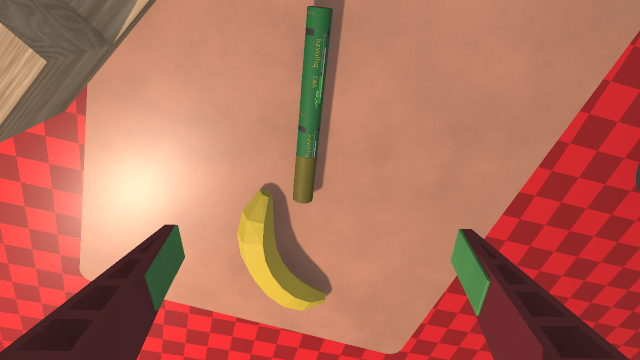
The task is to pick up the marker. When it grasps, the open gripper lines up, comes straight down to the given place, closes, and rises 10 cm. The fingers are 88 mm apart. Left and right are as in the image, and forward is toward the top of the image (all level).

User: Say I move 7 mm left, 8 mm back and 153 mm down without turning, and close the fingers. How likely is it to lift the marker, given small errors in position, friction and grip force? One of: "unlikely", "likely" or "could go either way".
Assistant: likely
